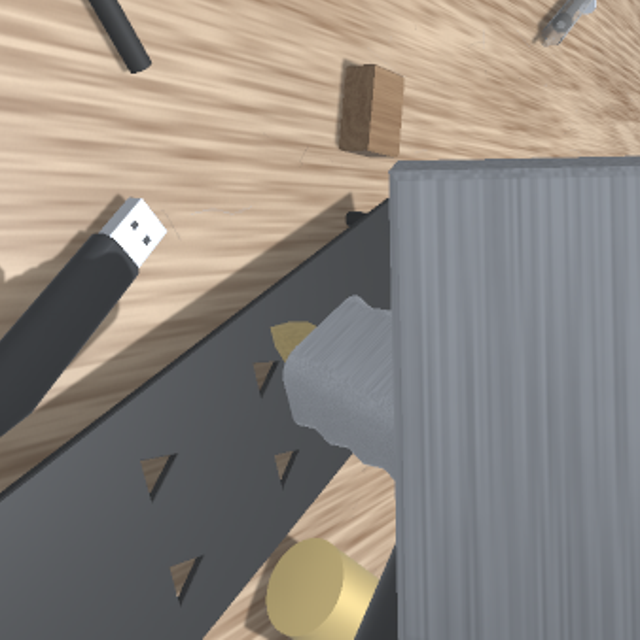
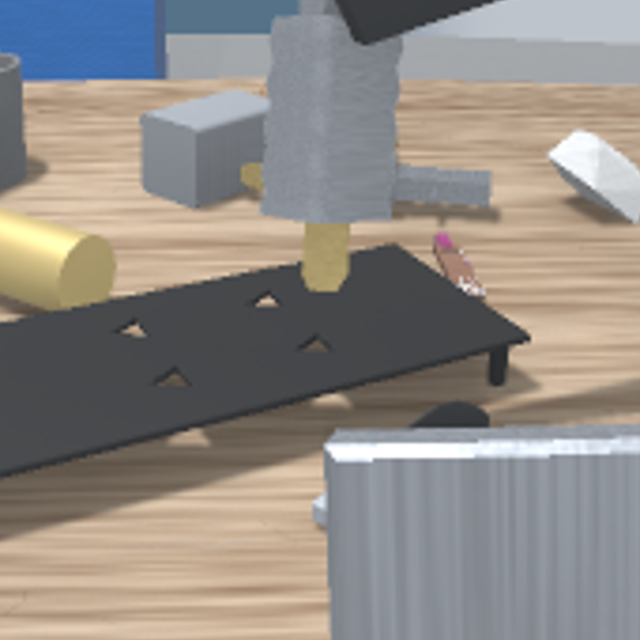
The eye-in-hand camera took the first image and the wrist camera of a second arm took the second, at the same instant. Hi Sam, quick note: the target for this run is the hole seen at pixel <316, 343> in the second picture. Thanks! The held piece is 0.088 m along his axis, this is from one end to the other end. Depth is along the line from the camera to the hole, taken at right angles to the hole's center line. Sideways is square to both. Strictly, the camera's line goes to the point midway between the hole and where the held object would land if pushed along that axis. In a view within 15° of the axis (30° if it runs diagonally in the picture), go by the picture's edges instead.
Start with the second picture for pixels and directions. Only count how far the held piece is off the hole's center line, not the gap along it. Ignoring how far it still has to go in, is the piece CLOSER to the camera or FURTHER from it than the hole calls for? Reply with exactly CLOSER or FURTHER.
CLOSER

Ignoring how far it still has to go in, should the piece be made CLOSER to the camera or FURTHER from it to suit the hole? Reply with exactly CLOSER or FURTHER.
FURTHER

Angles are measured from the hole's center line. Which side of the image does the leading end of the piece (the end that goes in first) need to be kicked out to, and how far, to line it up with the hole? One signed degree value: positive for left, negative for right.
-2°

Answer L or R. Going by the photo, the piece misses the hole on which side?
R

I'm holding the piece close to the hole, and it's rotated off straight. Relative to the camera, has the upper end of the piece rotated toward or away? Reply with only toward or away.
away

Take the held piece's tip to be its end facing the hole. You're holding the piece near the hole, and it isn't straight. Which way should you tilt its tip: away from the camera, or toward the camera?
away

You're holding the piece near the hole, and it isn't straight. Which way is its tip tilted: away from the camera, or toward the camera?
toward
